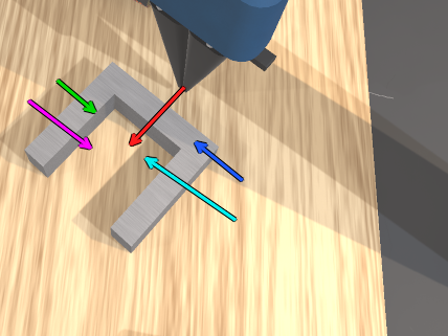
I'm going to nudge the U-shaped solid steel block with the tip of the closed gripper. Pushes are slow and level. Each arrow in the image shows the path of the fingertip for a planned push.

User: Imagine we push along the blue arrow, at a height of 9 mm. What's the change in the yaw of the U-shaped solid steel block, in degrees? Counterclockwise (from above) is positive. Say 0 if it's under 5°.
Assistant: 10
